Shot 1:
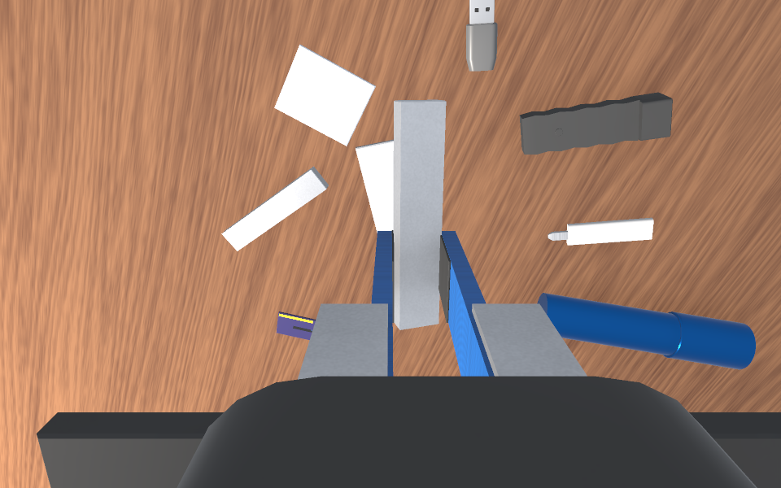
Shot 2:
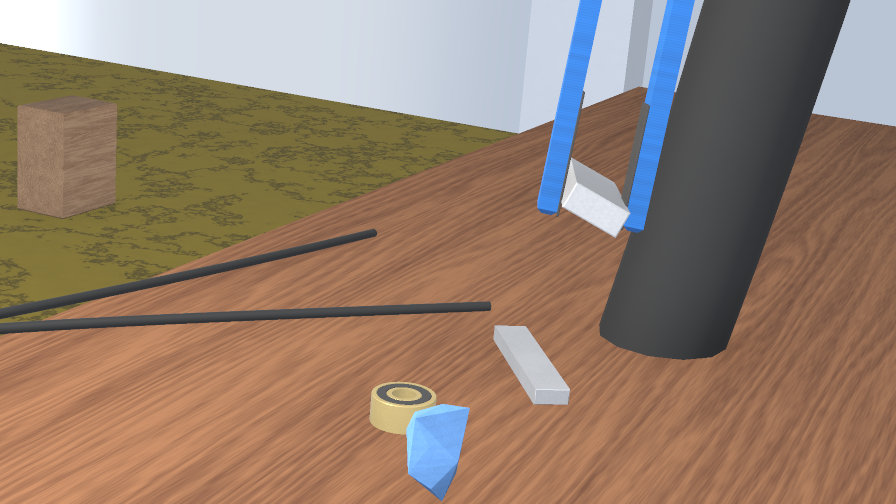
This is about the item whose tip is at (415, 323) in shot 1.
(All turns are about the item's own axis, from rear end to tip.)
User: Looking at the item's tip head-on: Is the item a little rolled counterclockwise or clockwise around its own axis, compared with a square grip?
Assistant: Clockwise
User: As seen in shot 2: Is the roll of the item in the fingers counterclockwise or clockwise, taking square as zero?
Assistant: Clockwise
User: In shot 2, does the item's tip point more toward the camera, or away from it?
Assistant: Toward
